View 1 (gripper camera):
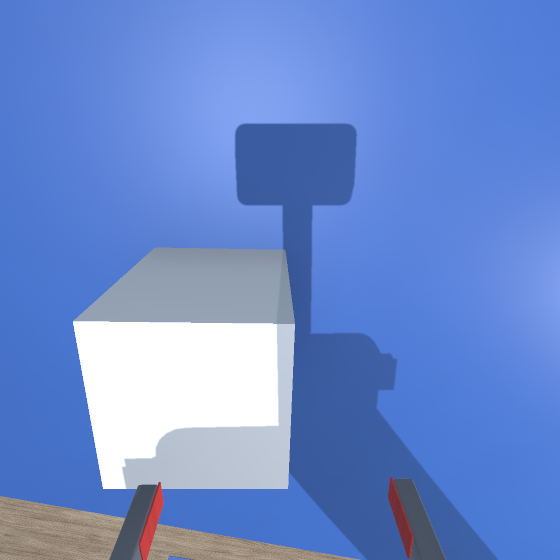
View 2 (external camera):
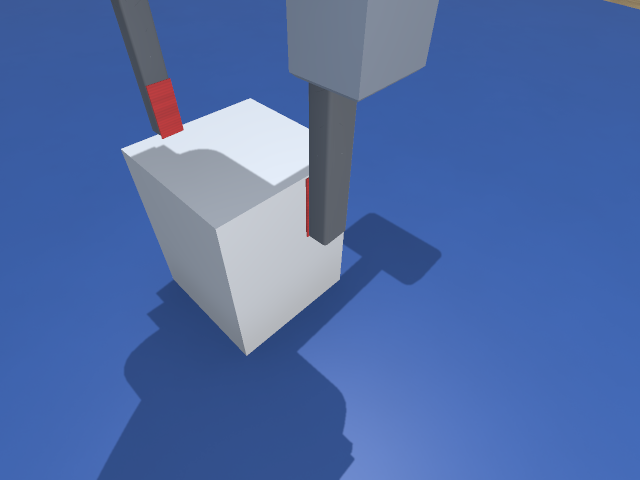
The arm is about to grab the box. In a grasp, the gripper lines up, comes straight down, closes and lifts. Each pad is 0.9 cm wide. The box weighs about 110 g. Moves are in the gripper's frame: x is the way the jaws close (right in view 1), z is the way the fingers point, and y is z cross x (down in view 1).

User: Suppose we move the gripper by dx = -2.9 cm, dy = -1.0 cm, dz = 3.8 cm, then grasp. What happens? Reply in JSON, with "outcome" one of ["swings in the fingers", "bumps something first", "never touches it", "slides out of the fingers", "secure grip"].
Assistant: {"outcome": "secure grip"}

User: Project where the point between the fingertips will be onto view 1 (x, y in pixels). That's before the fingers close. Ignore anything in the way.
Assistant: [205, 394]

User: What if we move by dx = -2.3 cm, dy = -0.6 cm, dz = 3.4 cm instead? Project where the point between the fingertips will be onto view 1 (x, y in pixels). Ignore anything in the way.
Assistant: [219, 408]
